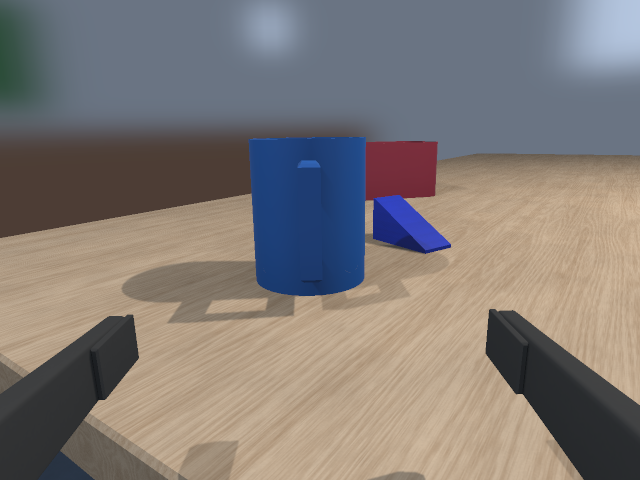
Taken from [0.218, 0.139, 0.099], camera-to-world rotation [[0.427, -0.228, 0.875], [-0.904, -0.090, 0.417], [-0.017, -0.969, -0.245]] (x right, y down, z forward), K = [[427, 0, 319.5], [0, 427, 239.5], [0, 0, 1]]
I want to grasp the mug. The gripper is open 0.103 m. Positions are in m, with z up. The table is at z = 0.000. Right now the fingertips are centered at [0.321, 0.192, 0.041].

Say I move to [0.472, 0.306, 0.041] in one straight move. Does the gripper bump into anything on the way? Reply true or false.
true

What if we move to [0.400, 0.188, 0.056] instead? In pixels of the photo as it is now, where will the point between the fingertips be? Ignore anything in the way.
[397, 230]

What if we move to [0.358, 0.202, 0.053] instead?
[329, 256]

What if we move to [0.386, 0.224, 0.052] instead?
[309, 239]

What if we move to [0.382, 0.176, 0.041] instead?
[413, 277]

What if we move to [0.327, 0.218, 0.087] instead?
[240, 173]

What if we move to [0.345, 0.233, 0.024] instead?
[245, 328]

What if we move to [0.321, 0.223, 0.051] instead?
[221, 287]

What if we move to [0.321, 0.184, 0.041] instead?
[334, 338]
